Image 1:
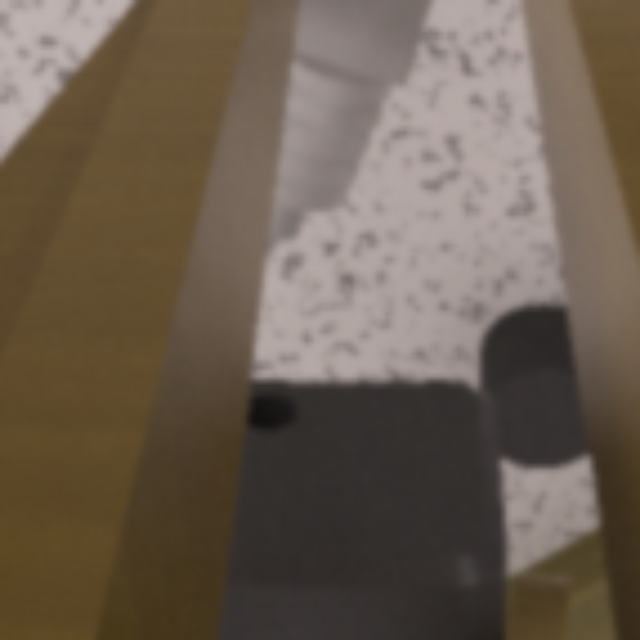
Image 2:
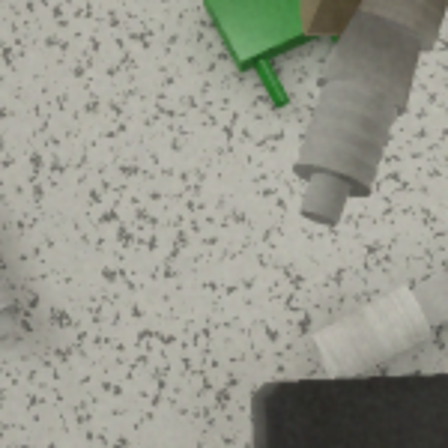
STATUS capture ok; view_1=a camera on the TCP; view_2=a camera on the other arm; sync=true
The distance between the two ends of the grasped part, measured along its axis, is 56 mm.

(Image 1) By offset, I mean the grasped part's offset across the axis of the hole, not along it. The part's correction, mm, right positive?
-1.1 mm
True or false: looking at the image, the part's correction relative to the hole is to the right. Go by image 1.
False
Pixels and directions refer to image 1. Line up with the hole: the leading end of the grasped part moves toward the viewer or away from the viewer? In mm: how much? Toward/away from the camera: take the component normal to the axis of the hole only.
0.3 mm toward
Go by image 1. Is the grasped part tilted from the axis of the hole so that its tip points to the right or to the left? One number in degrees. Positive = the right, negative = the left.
-21
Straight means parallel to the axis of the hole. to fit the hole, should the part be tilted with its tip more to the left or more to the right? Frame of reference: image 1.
right
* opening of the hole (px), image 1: (268, 411)
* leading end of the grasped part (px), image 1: (268, 224)
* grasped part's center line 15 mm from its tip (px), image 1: (324, 85)
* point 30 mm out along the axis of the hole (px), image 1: (252, 143)
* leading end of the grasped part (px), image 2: (318, 218)
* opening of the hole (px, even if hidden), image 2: (317, 380)
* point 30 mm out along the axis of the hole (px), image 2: (308, 154)
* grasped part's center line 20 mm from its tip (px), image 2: (365, 84)
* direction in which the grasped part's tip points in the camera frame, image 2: [-0.30, 0.94, -0.17]
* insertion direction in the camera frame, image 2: [0.05, 1.00, -0.08]
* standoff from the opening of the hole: 21.3 mm
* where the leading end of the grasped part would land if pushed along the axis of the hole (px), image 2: (325, 380)
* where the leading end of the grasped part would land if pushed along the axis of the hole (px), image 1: (279, 409)
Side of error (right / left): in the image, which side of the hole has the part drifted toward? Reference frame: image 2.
Right
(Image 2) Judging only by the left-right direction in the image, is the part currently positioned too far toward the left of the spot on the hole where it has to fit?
No
